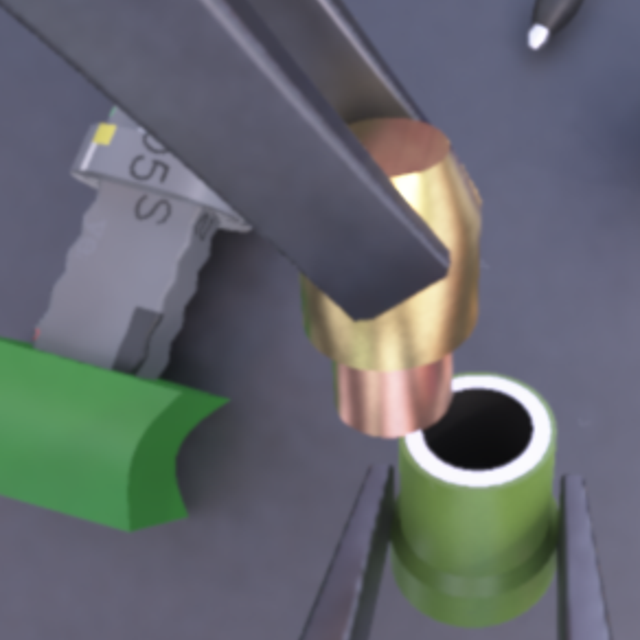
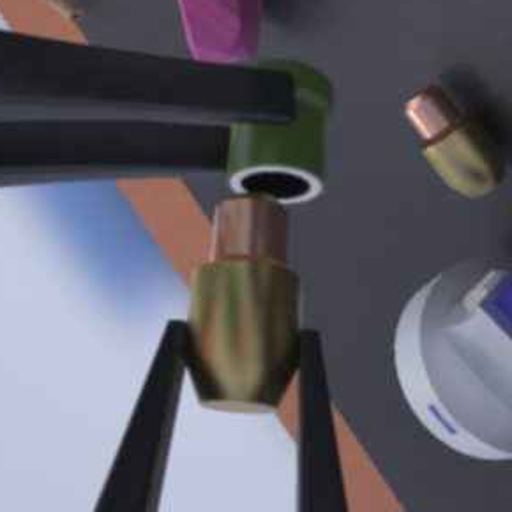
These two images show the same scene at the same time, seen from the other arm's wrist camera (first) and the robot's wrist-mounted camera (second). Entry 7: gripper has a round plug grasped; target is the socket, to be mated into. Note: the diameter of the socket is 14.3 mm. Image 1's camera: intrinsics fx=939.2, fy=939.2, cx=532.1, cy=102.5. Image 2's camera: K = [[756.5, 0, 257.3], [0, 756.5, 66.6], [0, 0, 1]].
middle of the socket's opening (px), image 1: (478, 427)
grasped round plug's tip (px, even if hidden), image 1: (394, 405)
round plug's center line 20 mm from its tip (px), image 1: (390, 266)
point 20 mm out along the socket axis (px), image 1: (481, 299)
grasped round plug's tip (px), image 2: (253, 202)
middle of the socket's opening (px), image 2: (275, 185)
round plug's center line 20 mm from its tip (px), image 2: (245, 313)
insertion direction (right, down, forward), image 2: [0.07, -0.84, 0.53]
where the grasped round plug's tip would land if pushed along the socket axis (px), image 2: (256, 162)
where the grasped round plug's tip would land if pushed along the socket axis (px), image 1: (395, 455)
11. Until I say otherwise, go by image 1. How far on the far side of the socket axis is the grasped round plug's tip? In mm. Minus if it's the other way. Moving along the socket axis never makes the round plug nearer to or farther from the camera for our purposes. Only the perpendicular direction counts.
-4.1
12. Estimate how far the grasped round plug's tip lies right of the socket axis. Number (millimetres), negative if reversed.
-10.1
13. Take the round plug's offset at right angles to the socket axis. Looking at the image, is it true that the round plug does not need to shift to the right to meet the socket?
No
